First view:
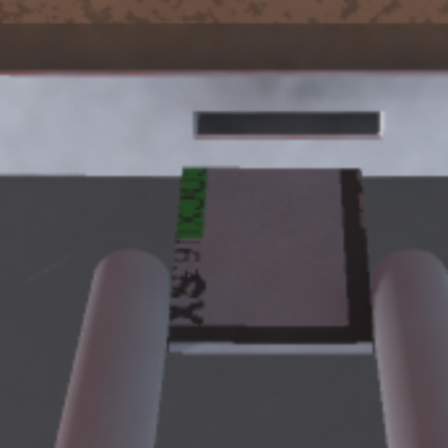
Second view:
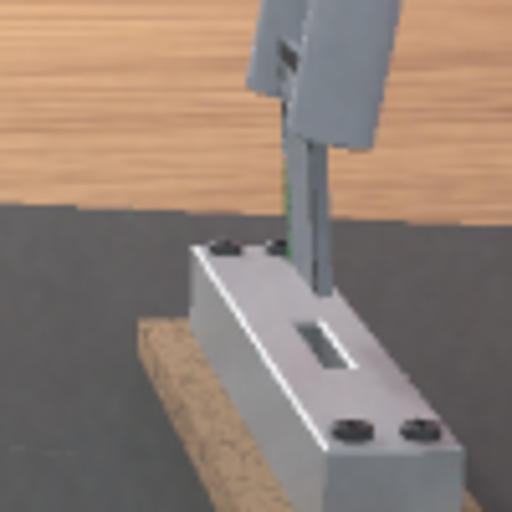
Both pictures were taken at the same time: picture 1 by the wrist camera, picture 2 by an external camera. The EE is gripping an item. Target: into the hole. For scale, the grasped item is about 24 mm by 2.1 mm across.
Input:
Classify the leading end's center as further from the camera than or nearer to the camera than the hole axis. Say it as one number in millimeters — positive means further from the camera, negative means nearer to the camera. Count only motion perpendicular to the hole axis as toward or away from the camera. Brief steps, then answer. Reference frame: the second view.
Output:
The second view: leading end at (309, 278), hole at (322, 343)
The first view: leading end at (271, 172), hole at (288, 125)
Let g be the gap along the axis, d the offset away from the second view's camera, and s the offset to the right in the second view
s ≈ -2.2 mm
In the second view it looks 9.1 mm out along the axis: 0.97 g + 0.25 d = 9.1
In the first view it looks -2.4 mm across the axis (right is positive): -0.98 d + 0.21 s = -2.4
Solving: g = 8.9 mm, d = 2.0 mm
So: 2.0
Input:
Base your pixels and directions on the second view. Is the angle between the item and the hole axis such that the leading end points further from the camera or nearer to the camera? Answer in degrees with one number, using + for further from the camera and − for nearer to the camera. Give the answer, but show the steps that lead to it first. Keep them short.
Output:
If it were straight, the item would be seen about 77° from end-on
It's seen about 76° from end-on
Its tail end leans 77 - 76 = 1° nearer to the camera, so its leading end points further from the camera
So: 1
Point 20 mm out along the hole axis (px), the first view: (290, 213)
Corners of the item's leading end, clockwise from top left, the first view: (182, 166), (361, 166), (360, 178), (183, 178)
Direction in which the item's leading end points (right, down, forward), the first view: [0.00, -0.55, 0.83]
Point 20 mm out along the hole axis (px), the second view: (327, 204)
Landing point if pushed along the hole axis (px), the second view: (307, 339)
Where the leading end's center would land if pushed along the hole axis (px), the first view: (271, 135)
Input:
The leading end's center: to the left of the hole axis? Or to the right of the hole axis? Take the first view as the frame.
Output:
Left
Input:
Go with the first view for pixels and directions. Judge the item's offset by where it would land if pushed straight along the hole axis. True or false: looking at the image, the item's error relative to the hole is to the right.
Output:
False
